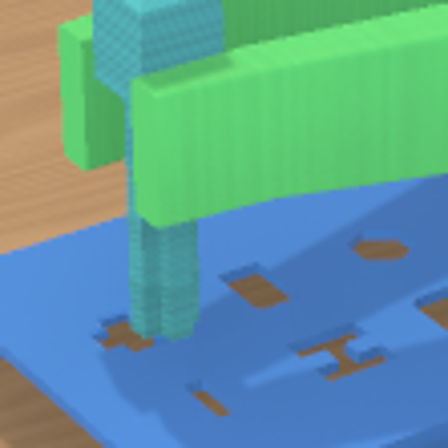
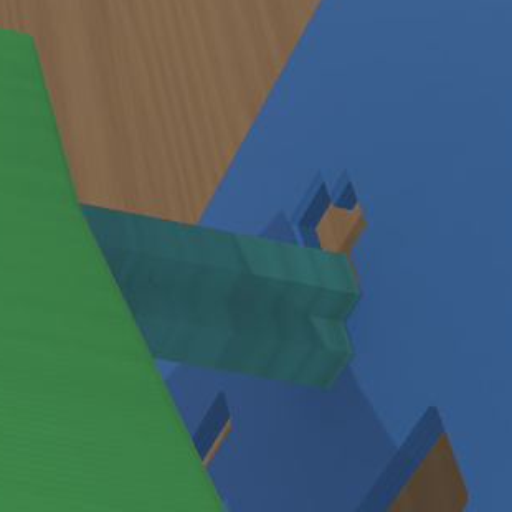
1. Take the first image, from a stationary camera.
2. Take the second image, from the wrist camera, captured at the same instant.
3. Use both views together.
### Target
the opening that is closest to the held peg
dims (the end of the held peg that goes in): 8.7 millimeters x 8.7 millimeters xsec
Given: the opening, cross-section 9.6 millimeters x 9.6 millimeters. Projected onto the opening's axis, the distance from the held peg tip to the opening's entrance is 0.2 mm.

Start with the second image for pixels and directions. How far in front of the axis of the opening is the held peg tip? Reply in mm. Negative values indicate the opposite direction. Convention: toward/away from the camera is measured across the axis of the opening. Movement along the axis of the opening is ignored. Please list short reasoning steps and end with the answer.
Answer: The second image: tip at (324, 319), opening at (321, 251)
The first image: tip at (165, 324), opening at (130, 329)
Let g be the gap along the axis, d the offset away from the second image's camera, and s the offset downward in the second image
s ≈ 4.3 mm
In the second image it looks -0.9 mm out along the axis: 0.89 g + 0.45 d - 0.01 s = -0.9
In the first image it looks 0.6 mm out along the axis: 0.85 g - 0.5 d - 0.16 s = 0.6
Solving: g = 0.2 mm, d = -2.3 mm
Answer: 2.3
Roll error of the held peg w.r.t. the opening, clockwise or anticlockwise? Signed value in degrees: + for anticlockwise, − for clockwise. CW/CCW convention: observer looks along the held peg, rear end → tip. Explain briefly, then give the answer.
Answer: Across its tip, its midline runs from (297, 364) to (353, 274)
Matched to the opening, that would run from (297, 364) to (353, 274)
So it's rolled about 0°
Answer: 0
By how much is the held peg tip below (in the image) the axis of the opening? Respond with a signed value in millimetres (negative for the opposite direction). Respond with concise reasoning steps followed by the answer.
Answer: Tip at (324, 319), opening at (321, 251)
Gap along the axis ≈ 0.2 mm
Pushed straight in, it lands at (327, 320)
Its miss has a component of 66.3 px toward the bottom of the picture
Scale that way ≈ 15.29 px/mm
Offset = 66.3 / 15.29 = 4.3 mm
Answer: 4.3
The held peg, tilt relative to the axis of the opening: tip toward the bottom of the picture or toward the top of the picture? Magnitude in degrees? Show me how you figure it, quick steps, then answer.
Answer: Tip at (324, 319)
10 mm back along its center line: (182, 293)
If it were straight, that would be at (182, 292)
The difference has a component of 0.9 px toward the bottom of the picture
At about 15.72 px/mm, that's 0.9 / 15.72 = 0.1 mm
Its rear end leans asin(0.1 / 10) = 1° that way, so its tip points toward the top of the picture
Answer: 1° up
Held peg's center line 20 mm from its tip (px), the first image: (162, 197)
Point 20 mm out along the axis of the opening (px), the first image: (125, 201)
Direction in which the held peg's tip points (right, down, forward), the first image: [-0.05, 0.85, 0.52]
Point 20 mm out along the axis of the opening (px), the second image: (40, 195)
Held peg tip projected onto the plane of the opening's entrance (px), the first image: (165, 325)
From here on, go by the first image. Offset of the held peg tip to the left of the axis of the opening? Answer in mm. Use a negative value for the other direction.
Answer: -4.8
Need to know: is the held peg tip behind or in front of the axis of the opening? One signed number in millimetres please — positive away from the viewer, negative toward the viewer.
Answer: 0.8
